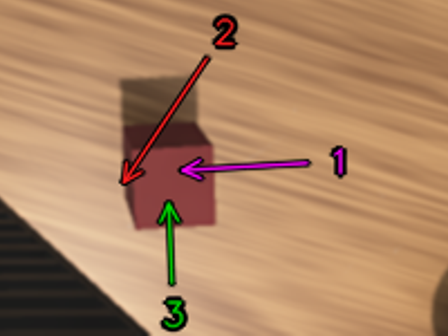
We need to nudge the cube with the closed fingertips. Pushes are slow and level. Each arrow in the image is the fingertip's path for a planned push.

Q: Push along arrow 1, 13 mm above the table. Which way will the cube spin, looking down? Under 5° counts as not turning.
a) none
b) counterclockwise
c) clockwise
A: a
